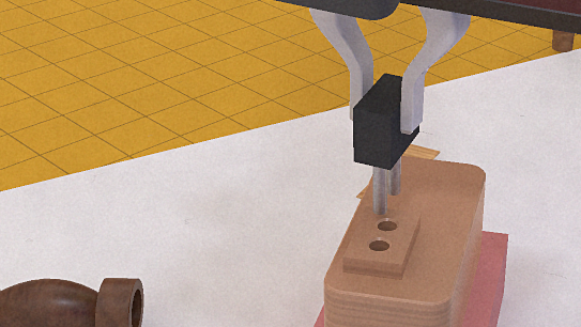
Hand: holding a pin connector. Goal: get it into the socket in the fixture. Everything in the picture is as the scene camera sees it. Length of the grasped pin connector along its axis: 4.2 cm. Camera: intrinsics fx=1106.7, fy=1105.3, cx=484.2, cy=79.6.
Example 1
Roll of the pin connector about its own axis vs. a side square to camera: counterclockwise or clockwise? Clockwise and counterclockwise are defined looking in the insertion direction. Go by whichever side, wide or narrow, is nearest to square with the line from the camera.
clockwise
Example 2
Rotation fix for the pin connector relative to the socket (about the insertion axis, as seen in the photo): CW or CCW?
CCW
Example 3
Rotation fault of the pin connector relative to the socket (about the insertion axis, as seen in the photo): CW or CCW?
CW
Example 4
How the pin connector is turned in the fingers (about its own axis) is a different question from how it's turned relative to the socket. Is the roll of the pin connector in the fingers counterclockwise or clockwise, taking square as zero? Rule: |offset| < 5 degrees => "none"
none
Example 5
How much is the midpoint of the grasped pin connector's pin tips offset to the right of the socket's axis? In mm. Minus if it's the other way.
1.0
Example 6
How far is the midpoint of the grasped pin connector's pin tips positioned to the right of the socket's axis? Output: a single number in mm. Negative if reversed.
1.0
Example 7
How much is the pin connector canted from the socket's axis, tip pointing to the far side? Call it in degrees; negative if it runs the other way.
4
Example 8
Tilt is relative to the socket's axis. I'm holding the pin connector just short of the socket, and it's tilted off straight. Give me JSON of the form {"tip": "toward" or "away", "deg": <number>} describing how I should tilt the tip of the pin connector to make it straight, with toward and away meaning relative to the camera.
{"tip": "toward", "deg": 4}
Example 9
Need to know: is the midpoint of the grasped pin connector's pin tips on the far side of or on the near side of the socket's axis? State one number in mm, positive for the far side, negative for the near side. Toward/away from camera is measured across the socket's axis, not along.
16.0
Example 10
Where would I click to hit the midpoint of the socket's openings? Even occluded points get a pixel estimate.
(383, 234)
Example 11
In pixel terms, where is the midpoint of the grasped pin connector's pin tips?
(387, 201)
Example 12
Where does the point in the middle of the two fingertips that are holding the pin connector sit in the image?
(385, 124)
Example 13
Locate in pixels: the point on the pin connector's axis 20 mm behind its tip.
(387, 151)
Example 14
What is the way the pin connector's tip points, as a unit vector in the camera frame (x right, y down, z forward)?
[-0.05, 0.87, 0.49]
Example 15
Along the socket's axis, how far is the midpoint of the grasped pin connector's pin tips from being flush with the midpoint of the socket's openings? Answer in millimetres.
2.9 mm
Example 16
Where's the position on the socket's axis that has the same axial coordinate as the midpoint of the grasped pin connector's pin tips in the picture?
(383, 226)
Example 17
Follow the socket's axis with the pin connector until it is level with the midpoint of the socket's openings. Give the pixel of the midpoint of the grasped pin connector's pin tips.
(386, 208)
